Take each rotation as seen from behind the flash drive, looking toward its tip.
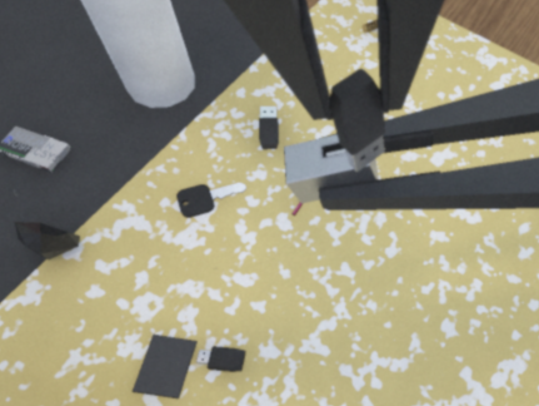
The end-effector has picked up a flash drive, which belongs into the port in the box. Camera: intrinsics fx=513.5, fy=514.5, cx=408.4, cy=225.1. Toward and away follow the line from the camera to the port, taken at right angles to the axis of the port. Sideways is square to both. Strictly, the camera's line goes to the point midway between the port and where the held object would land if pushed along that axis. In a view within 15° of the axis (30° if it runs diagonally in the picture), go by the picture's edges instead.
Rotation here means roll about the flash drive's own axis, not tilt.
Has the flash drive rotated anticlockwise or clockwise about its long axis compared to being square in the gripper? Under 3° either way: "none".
anticlockwise
